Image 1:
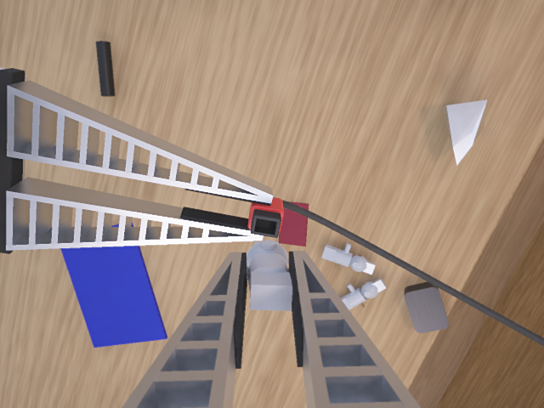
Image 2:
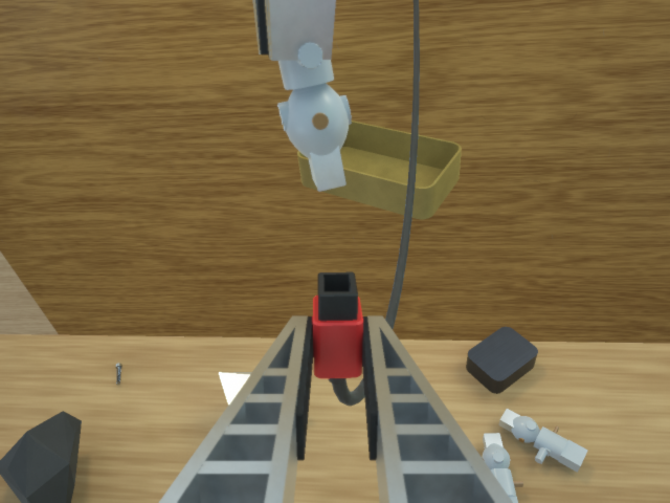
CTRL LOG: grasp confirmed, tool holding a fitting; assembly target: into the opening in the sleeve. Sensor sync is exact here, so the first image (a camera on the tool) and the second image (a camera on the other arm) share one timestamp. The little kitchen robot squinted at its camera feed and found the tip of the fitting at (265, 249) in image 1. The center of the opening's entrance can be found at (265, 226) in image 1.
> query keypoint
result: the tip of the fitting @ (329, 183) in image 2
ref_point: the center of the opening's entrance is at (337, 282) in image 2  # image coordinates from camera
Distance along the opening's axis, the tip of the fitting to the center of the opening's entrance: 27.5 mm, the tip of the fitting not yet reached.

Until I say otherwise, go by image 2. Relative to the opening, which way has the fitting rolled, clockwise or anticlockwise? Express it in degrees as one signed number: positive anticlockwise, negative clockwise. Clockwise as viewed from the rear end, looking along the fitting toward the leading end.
7

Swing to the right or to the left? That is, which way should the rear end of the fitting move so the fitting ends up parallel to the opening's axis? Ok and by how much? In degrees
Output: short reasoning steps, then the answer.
Leading end at (329, 183)
20 mm back along its center line: (312, 100)
If it were straight, that would be at (328, 98)
The difference has a component of 16.4 px to the left
At about 4.36 px/mm, that's 16.4 / 4.36 = 3.8 mm
Its rear end leans asin(3.8 / 20) = 11° that way, so its leading end points to the right
Answer: Right, 11°

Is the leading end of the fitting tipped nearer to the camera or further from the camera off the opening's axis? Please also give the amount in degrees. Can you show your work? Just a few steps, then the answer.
If it were straight, the fitting would be seen about 74° from end-on
It's seen about 74° from end-on
Its rear end leans 74 - 74 = 0°
Answer: 0°

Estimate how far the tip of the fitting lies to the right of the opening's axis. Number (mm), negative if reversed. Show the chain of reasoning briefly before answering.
Leading end at (329, 183), opening at (337, 282)
Gap along the axis ≈ 27.5 mm
Pushed straight in, it lands at (329, 283)
Its miss has a component of 7.3 px to the left
Scale that way ≈ 3.74 px/mm
Offset = 7.3 / 3.74 = 2.0 mm
Answer: -2.0

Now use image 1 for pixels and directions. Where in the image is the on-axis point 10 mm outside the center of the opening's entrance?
(265, 235)

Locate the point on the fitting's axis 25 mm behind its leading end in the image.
(268, 268)

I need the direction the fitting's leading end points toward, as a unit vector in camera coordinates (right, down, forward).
[-0.05, -0.19, 0.98]

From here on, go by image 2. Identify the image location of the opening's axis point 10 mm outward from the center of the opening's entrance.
(337, 248)

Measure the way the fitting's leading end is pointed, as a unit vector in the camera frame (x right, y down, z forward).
[0.19, 0.89, 0.41]

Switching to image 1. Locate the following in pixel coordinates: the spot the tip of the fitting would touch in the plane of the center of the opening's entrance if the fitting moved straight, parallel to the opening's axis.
(265, 222)

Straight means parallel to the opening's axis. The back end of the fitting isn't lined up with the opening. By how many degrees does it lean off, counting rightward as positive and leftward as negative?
+2°

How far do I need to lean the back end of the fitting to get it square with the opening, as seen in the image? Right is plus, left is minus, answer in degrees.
-2°
